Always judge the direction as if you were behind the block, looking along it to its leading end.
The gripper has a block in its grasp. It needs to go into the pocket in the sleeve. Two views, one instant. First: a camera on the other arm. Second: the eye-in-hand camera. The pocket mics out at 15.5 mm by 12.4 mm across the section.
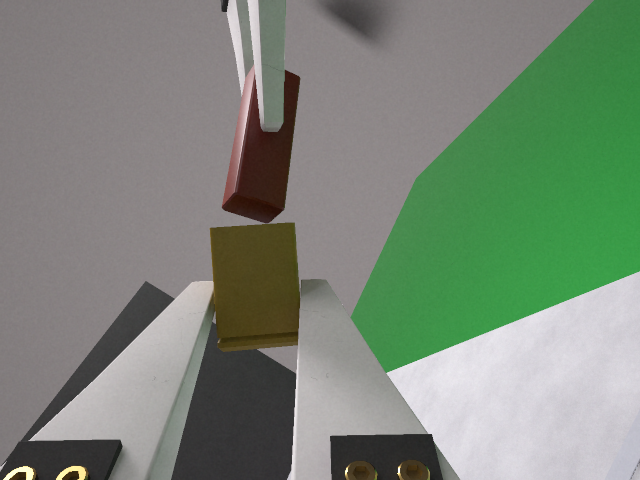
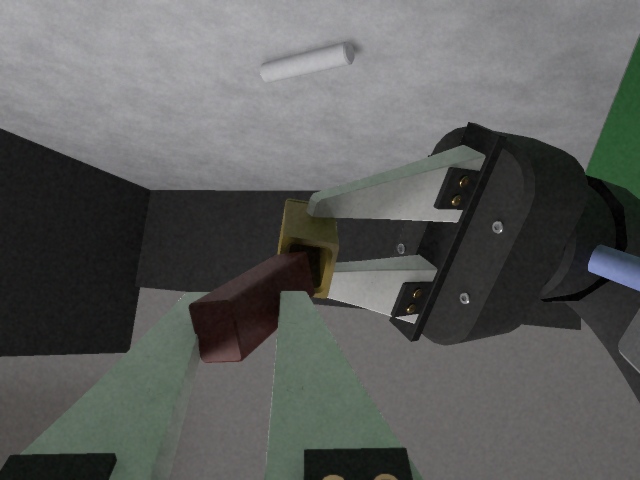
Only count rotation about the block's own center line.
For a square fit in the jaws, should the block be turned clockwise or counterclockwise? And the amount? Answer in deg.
clockwise, 11 degrees
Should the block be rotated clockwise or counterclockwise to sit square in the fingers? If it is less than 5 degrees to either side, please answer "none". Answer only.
clockwise
